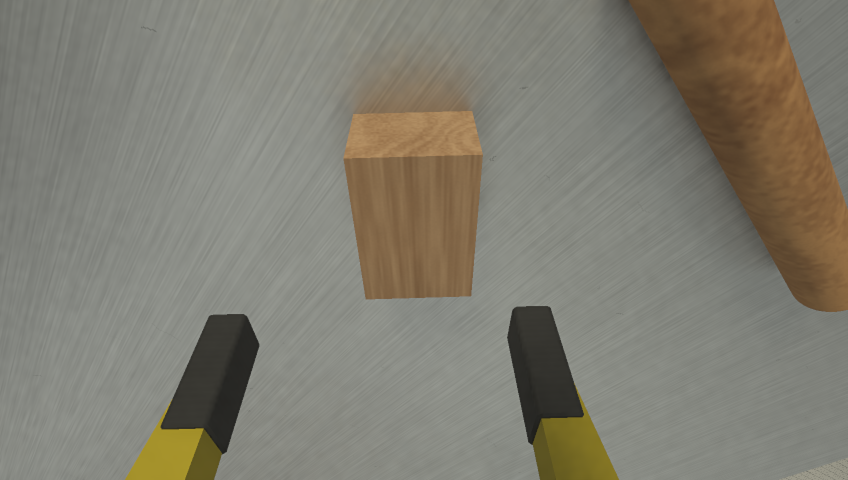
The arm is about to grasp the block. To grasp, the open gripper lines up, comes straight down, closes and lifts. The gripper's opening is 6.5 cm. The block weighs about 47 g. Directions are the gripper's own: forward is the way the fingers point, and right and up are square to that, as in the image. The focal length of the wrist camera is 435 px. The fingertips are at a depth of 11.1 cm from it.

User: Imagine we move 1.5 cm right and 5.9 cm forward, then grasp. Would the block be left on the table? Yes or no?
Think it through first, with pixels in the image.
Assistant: Open fingertips: [341, 193] and [522, 189]
Their height above the table: 1.5 cm
Way in: clear.
The fingers overlap it by 1.5 cm from their tips.
Width at the pads: 4.1 cm
Once gripped, the pads press on it head-on.
Weight: about 47 g
Center of mass: [415, 210], 0.8 cm horizontally from the middle of where it's gripped
The pads can hold that.
Answer: No
